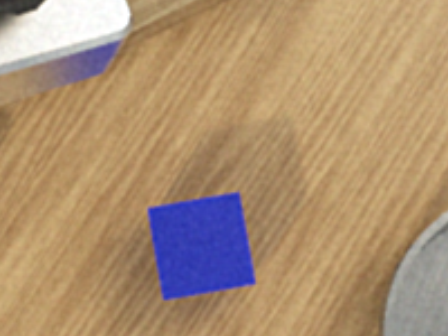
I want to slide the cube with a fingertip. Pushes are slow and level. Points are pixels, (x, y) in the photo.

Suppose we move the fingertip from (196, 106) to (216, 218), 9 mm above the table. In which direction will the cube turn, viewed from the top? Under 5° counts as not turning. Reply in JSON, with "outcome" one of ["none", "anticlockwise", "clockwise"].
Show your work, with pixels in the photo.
In the photo, it goes mostly down.
The center of mass is at (200, 247).
The push's line passes right of the center of mass.
Pushing down, right of the center of mass, turns it clockwise.
Answer: {"outcome": "clockwise"}
